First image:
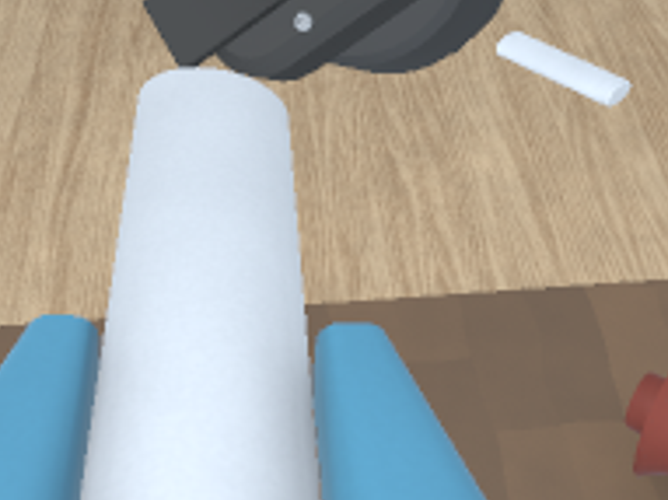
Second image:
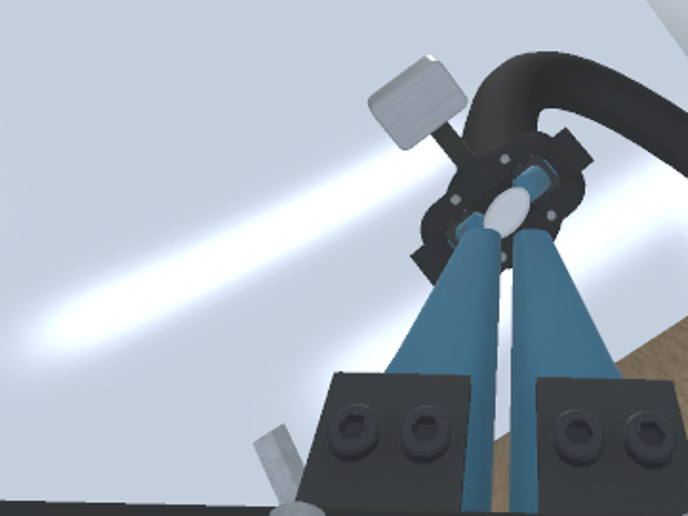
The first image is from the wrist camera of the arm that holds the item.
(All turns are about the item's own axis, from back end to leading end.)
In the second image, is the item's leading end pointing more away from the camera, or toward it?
Toward
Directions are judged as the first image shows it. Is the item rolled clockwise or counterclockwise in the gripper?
Clockwise
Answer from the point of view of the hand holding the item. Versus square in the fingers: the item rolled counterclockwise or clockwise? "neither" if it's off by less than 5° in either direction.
Clockwise
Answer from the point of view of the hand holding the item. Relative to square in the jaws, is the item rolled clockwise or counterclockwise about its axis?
Clockwise
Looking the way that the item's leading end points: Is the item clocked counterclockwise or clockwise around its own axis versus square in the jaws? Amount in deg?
Clockwise, 11°
